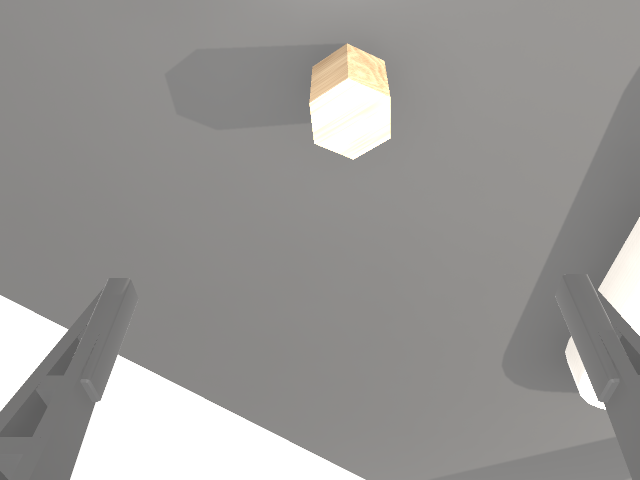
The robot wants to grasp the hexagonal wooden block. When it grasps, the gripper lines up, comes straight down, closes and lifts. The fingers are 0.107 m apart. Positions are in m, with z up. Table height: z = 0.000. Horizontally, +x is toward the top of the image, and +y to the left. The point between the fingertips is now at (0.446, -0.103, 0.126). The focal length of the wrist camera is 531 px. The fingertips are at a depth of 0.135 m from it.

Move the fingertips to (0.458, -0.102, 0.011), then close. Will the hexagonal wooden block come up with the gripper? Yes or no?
No

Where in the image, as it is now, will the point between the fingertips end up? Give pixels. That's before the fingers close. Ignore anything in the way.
(338, 56)

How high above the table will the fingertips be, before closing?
0.011 m
